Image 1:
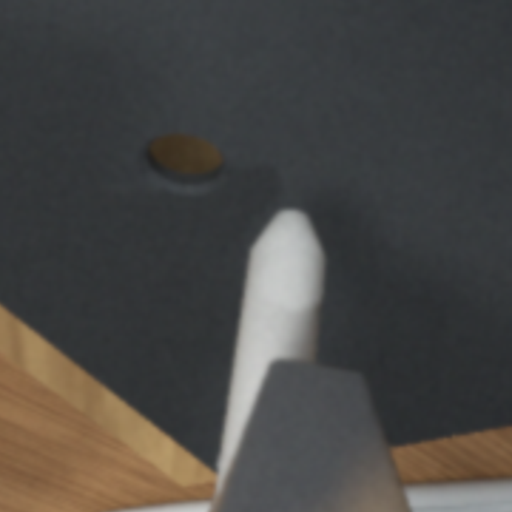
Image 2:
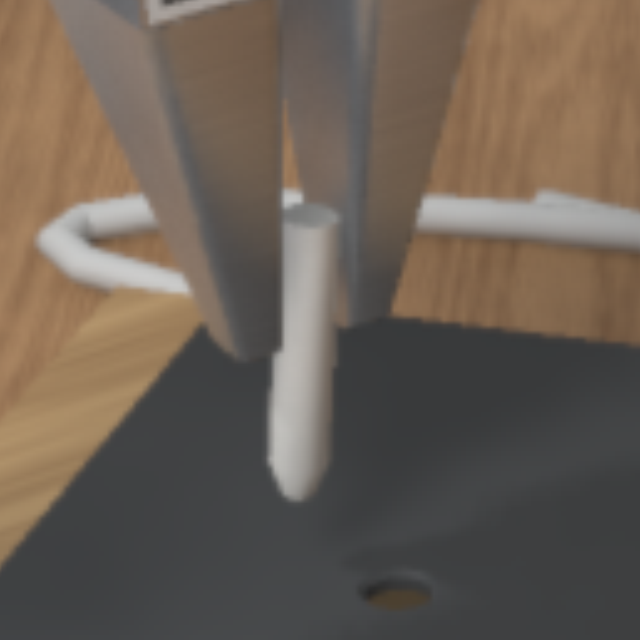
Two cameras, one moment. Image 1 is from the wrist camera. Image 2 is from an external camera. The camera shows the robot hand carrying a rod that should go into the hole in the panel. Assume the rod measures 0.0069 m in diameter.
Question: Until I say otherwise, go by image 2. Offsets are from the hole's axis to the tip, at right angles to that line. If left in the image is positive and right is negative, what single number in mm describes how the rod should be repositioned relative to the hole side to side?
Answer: -11.0 mm
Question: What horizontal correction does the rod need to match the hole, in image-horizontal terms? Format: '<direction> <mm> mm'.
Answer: right 11.0 mm
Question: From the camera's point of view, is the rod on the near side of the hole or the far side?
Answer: The far side.
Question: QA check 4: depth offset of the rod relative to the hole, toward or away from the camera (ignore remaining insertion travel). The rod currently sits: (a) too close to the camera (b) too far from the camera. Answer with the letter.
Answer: b
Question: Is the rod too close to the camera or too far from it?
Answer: Too far
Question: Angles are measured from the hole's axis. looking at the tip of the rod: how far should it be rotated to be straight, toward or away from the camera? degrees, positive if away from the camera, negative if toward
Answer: +3°
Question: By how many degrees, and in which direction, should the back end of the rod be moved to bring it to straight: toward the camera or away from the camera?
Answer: 3°, toward the camera
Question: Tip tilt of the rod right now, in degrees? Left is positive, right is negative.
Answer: +5°
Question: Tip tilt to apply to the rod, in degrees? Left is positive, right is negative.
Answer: -5°
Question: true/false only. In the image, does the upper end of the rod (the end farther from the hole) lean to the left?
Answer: false
